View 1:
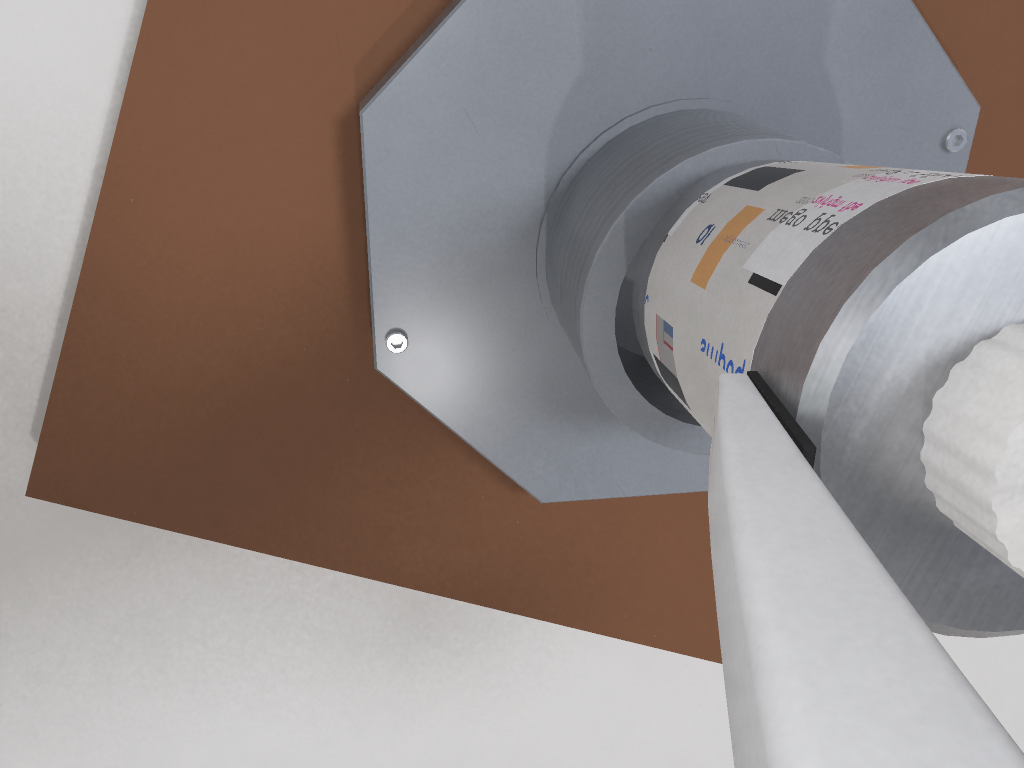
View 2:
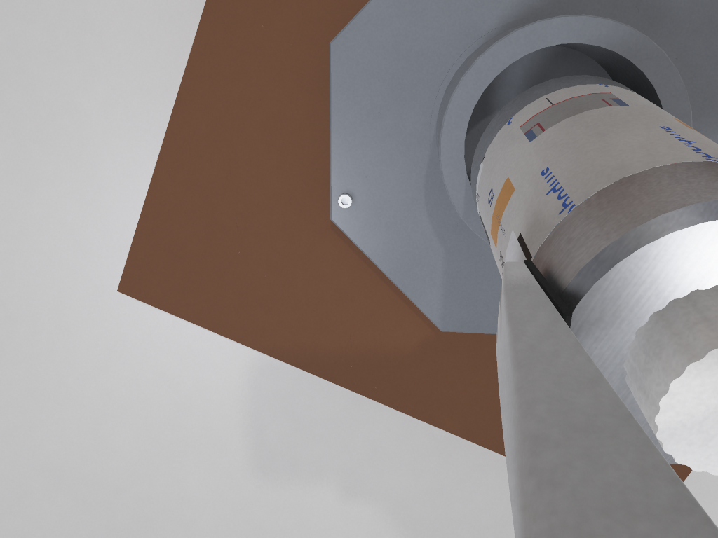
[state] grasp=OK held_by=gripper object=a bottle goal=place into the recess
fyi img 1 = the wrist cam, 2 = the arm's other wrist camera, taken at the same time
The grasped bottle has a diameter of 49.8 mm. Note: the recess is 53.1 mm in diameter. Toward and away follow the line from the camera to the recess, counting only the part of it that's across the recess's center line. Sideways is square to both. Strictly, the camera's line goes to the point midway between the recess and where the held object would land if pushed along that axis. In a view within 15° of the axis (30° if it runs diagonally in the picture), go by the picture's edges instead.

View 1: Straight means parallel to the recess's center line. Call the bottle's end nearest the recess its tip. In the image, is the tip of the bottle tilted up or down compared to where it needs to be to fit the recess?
down
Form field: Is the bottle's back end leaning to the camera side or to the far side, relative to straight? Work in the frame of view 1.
The back end leans 9° to the camera side.
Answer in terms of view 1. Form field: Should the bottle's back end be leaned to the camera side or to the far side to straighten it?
The back end should be leaned 9° to the far side.
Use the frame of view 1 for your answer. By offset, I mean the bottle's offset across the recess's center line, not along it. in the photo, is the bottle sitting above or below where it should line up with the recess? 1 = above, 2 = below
1
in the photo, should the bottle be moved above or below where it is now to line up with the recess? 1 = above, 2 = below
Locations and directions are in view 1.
2
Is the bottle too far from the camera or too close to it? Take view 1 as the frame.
Too close to the camera, by 3.1 mm.
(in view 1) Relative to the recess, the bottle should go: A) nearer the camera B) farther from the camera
B
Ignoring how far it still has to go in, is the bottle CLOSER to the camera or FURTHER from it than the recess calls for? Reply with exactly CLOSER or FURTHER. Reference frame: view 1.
CLOSER
